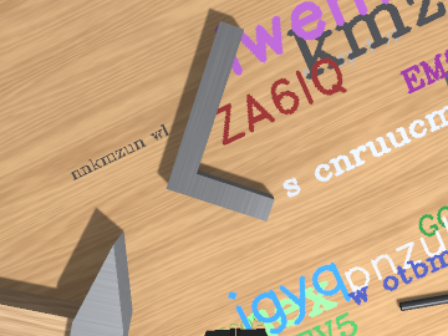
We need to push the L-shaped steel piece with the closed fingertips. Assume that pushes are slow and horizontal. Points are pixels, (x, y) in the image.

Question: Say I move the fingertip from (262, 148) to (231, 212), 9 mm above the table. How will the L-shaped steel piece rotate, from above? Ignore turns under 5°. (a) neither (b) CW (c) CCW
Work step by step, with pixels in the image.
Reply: In the image, it goes mostly down.
The center of mass is at (213, 138).
The push's line passes right of the center of mass.
Pushing down, right of the center of mass, turns it clockwise.
Answer: b
